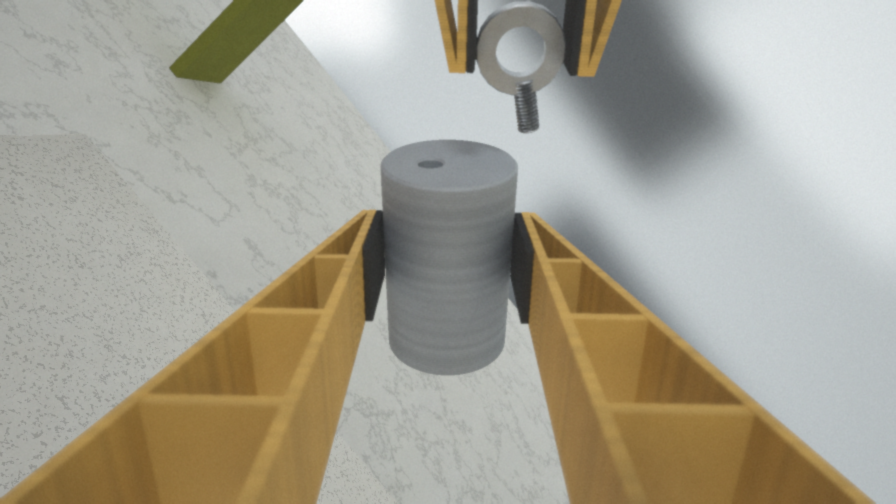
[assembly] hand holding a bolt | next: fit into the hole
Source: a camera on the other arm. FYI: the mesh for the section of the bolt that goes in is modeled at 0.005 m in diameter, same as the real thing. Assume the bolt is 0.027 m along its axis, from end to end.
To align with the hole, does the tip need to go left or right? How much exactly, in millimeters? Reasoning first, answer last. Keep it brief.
Tip at (528, 128), hole at (430, 162)
Gap along the axis ≈ 8.3 mm
Pushed straight in, it lands at (525, 164)
Its miss has a component of 95.4 px right
Scale that way ≈ 4.37 px/mm
Offset = 95.4 / 4.37 = 21.8 mm
So: left, 21.8 mm
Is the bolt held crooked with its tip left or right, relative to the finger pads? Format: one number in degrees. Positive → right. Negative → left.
+11
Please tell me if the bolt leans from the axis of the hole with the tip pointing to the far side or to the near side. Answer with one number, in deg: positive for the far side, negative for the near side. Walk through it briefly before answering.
If it were straight, the bolt would be seen about 72° from end-on
It's seen about 66° from end-on
Its tail end leans 72 - 66 = 6° to the near side, so its tip points to the far side
So: +6
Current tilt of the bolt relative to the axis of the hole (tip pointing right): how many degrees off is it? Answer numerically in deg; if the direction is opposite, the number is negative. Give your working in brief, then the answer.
Tip at (528, 128)
20 mm back along its center line: (518, 37)
If it were straight, that would be at (536, 33)
The difference has a component of 18.3 px left
At about 4.94 px/mm, that's 18.3 / 4.94 = 3.7 mm
Its tail end leans asin(3.7 / 20) = 11° that way, so its tip points right
So: +11
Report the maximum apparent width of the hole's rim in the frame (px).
26 px
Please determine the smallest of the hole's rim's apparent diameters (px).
9 px
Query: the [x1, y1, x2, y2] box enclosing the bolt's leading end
[518, 124, 539, 133]
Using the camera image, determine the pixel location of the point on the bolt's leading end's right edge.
(539, 127)
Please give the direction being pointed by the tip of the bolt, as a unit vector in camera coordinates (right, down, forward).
[0.18, 0.80, 0.57]
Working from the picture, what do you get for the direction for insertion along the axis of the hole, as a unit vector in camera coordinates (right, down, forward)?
[-0.01, 0.87, 0.50]
